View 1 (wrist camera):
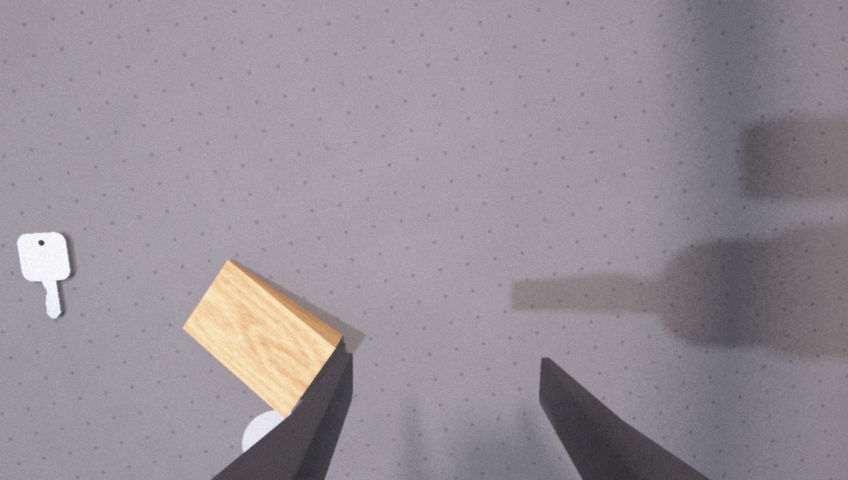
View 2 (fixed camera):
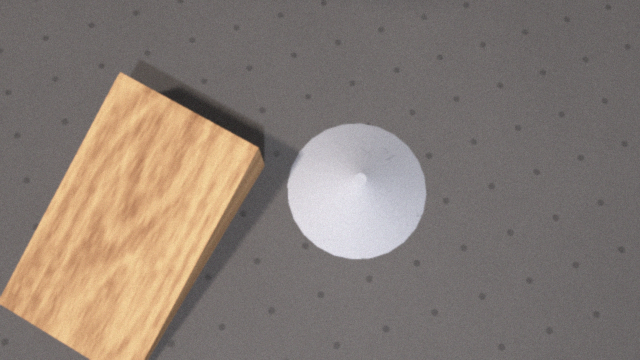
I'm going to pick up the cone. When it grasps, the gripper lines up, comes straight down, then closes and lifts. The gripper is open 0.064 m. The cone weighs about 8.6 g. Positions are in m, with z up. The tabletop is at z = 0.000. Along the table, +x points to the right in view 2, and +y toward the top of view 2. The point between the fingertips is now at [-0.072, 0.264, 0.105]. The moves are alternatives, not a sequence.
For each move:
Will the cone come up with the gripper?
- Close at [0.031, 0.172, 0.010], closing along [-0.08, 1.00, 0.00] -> No.
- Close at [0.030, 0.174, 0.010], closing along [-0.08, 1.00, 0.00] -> No.
